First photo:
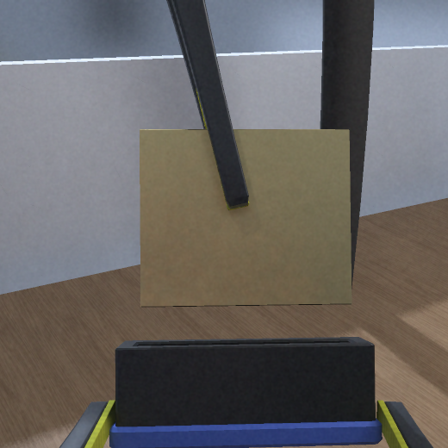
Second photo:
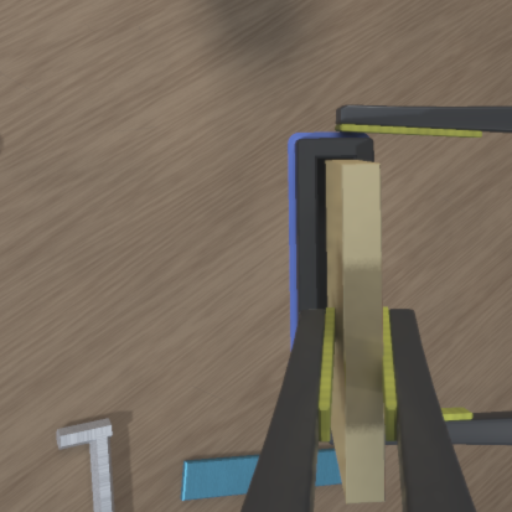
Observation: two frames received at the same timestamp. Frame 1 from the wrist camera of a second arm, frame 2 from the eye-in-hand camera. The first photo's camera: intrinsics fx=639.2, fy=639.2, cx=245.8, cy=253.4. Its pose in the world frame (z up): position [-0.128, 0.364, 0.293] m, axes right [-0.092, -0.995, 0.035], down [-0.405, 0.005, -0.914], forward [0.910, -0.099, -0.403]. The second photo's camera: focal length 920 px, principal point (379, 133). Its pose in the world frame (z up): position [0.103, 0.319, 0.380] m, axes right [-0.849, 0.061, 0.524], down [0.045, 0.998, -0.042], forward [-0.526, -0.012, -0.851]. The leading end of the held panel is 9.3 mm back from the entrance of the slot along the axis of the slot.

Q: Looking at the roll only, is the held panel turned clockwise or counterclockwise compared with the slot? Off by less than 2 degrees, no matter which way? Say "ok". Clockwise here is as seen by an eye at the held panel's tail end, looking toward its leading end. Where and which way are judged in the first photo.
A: ok
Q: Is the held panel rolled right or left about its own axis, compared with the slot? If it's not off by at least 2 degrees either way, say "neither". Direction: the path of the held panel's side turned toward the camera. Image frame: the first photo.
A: neither
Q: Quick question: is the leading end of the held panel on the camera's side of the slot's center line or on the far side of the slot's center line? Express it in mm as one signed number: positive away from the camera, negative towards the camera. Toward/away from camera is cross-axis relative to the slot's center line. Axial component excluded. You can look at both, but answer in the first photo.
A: 0
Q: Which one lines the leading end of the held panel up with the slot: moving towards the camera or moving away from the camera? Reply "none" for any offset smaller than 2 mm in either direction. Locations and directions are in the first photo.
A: none
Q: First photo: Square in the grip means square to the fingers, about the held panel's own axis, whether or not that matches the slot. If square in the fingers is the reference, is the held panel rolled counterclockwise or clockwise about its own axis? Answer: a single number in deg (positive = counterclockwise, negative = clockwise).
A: 1
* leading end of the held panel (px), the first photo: (246, 305)
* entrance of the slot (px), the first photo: (244, 342)
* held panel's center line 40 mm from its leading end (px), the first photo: (244, 146)
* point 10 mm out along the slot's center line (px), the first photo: (244, 302)
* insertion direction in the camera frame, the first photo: [0.01, 1.00, -0.02]
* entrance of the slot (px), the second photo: (337, 285)
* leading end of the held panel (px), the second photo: (342, 289)
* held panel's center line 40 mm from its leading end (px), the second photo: (361, 328)
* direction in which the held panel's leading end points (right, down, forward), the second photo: [-0.11, 0.02, 0.99]
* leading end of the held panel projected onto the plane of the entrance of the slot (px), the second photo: (339, 282)
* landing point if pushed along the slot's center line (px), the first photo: (246, 342)
